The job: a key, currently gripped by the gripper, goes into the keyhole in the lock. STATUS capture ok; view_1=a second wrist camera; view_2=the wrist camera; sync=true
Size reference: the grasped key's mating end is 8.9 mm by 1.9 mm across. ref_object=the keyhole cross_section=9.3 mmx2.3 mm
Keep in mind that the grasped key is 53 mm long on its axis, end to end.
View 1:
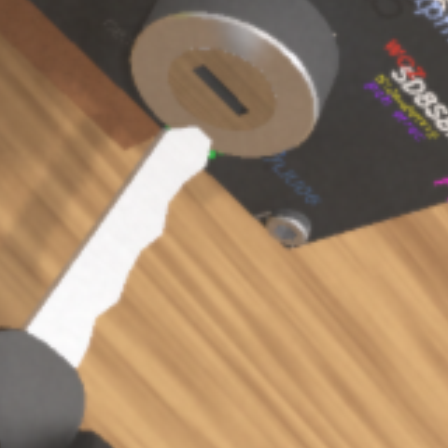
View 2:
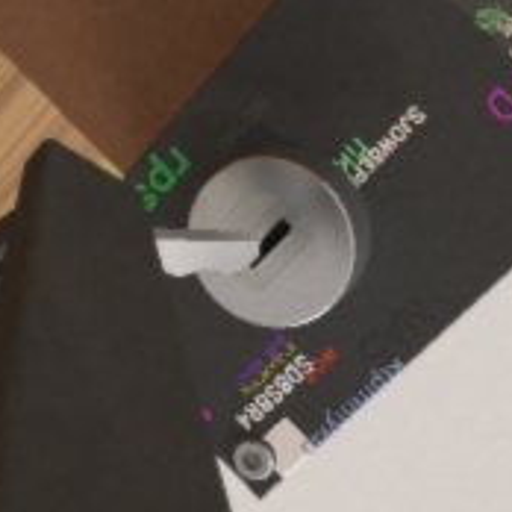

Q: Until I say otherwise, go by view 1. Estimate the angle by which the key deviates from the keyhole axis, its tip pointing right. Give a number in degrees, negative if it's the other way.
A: +9

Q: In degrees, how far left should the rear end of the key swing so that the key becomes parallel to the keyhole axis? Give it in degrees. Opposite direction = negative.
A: -9

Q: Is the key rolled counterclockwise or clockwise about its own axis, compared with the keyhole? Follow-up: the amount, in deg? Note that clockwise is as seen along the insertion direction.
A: clockwise, 2°

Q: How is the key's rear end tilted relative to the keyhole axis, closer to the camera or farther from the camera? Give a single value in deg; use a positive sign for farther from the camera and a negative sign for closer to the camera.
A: +19

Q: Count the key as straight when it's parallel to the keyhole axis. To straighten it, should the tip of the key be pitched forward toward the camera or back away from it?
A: The tip should be pitched back away from the camera.

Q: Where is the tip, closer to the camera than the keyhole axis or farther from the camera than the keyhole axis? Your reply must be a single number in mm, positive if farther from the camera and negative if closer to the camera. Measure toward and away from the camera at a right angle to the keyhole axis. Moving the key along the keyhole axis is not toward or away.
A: 0

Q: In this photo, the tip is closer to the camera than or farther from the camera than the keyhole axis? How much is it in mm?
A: 0 mm
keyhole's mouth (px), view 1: [221, 90]
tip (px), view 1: [200, 133]
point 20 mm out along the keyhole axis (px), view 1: [165, 205]
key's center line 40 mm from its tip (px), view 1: [22, 386]
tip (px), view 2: [248, 257]
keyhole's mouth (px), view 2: [267, 244]
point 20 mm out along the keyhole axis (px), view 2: [217, 280]
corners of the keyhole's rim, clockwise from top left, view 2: [282, 217], [293, 228], [253, 270], [242, 259]
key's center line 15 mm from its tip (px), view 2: [182, 256]
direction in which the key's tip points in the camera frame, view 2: [0.67, 0.02, 0.74]
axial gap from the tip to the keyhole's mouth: 8 mm
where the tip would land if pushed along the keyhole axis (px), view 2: [266, 243]
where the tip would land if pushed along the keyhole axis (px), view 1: [221, 91]

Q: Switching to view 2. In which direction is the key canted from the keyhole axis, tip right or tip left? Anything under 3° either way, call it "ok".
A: right

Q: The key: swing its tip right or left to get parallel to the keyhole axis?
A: left
